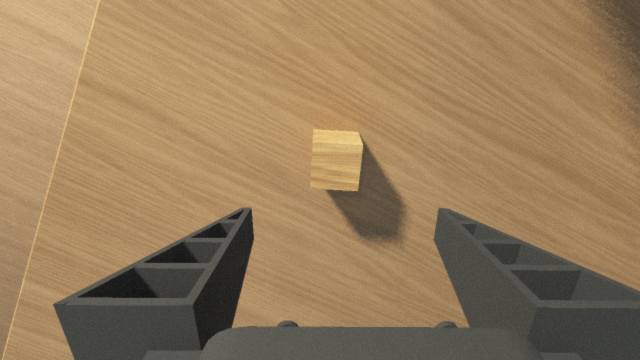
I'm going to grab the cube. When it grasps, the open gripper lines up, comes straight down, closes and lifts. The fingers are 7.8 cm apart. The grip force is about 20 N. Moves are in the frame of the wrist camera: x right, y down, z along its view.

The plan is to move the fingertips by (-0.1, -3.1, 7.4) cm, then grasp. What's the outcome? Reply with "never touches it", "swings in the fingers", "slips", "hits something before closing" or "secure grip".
secure grip

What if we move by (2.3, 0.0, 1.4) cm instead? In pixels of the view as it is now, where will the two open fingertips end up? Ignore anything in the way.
(308, 219) and (475, 220)

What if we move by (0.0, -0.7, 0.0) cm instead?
(252, 206) and (435, 207)

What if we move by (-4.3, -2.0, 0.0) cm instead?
(152, 176) and (335, 177)

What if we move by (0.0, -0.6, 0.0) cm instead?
(252, 210) and (435, 211)

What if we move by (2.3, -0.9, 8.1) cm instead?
(312, 193) and (430, 194)

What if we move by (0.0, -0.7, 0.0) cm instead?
(252, 207) and (435, 208)

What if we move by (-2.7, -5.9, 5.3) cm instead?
(223, 110) and (358, 111)

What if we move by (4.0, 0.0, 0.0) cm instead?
(346, 223) and (529, 224)
